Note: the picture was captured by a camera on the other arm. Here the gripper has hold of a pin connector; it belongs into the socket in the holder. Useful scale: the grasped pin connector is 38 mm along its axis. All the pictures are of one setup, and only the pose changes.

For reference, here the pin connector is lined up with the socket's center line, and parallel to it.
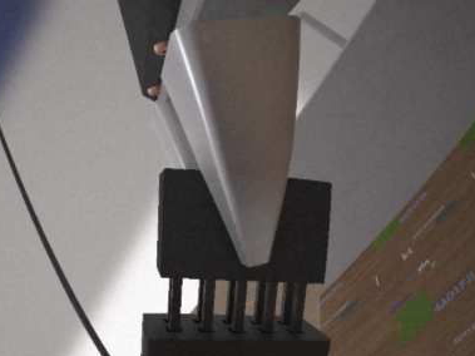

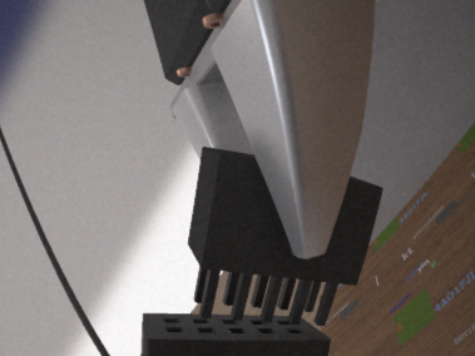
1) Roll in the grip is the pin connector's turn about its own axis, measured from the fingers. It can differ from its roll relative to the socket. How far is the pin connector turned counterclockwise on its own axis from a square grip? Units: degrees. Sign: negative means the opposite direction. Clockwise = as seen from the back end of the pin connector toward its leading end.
1.8
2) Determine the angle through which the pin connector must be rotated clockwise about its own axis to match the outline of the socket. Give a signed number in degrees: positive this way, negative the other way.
3.8
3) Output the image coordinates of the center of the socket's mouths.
(233, 326)
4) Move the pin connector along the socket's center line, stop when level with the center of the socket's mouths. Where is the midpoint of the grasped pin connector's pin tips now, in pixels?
(258, 328)

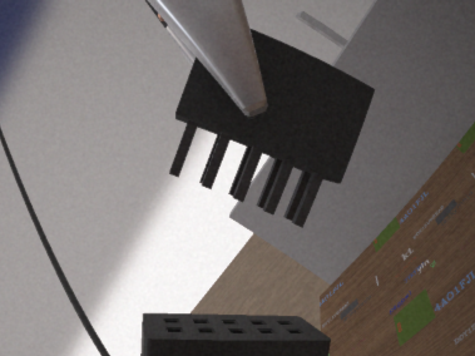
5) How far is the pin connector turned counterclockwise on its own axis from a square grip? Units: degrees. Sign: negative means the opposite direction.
17.7
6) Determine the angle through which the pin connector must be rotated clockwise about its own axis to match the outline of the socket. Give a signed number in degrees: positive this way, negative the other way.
-4.2
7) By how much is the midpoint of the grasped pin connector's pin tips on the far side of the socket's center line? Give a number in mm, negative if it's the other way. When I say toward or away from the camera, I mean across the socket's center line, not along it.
-2
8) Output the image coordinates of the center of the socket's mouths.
(233, 326)
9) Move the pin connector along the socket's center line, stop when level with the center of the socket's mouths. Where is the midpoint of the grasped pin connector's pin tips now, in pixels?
(226, 328)

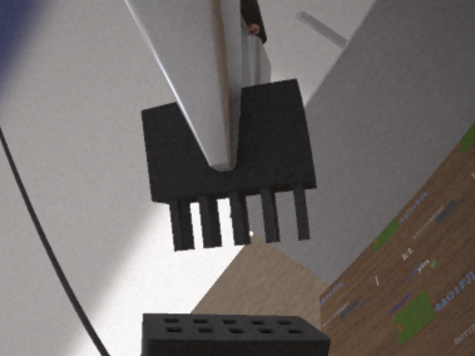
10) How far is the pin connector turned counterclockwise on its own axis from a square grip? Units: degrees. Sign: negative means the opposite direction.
-0.3
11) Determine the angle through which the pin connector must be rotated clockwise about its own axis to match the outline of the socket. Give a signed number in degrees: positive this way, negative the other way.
-27.0
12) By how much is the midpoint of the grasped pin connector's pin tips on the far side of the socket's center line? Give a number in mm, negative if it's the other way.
2
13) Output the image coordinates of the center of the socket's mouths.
(233, 326)
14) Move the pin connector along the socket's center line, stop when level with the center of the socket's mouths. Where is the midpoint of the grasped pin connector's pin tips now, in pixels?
(236, 324)

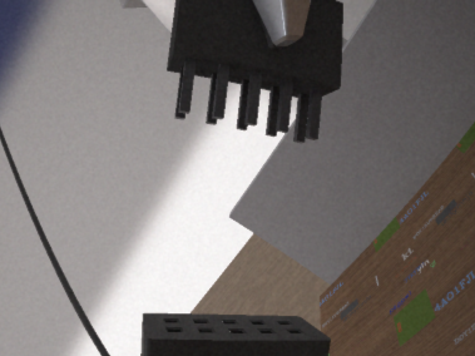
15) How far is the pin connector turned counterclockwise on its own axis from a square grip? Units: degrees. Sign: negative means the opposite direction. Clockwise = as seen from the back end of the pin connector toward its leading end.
-15.6
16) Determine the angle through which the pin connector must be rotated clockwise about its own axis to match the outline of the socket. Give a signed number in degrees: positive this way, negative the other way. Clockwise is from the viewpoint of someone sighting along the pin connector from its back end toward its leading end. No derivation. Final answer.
0.8
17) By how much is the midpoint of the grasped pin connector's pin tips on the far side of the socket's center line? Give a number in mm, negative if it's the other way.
-2
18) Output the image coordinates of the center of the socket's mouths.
(233, 326)
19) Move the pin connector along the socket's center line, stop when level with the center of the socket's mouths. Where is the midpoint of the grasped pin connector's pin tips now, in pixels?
(234, 328)
